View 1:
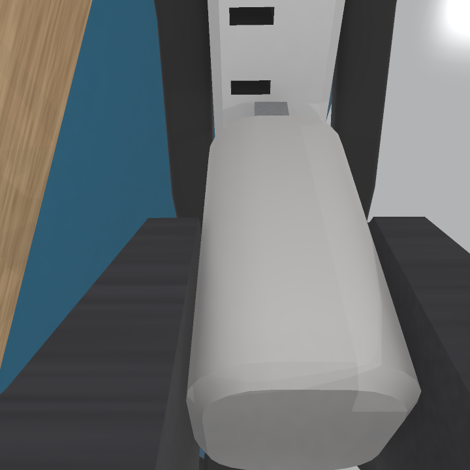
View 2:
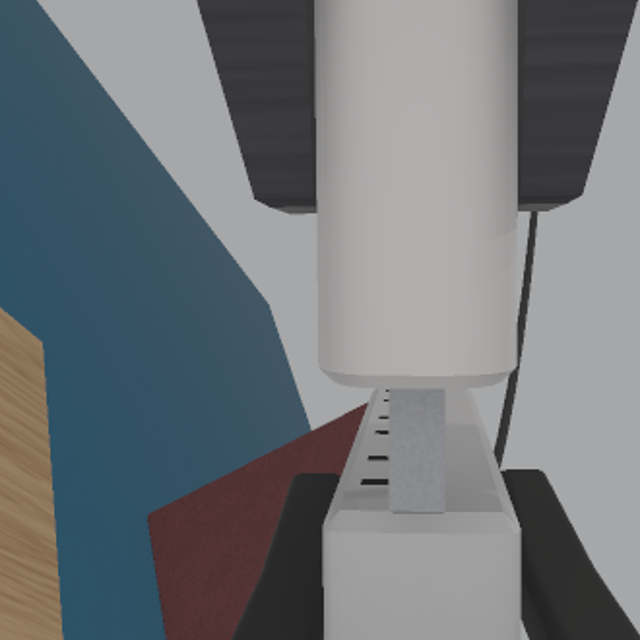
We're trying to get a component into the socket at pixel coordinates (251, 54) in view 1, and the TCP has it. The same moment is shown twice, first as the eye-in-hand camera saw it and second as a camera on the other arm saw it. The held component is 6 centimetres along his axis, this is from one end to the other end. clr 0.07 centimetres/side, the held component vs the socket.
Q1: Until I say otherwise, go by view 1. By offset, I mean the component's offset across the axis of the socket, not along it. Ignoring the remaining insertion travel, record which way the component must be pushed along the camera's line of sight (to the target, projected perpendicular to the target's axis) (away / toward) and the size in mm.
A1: Toward, 16 mm

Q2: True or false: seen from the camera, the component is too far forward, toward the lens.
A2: False

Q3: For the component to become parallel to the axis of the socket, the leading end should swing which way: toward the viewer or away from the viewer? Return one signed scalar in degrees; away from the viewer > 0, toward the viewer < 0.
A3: 0

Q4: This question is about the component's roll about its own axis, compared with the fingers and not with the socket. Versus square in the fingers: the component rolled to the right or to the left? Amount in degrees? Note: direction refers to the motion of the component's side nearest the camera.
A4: 0°
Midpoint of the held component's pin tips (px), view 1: (268, 133)
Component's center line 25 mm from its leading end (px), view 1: (276, 214)
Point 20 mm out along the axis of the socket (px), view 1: (253, 107)
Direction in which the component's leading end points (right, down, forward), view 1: [0.01, -0.71, 0.70]
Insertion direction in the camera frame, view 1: [0.01, -0.71, 0.70]
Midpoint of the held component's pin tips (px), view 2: (417, 496)
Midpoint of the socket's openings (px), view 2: (391, 469)
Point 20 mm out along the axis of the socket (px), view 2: (390, 329)
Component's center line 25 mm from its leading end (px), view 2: (417, 292)
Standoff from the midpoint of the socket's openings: 1 mm
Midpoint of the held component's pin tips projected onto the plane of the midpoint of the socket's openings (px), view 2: (417, 503)
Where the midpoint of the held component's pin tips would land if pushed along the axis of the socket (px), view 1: (268, 130)
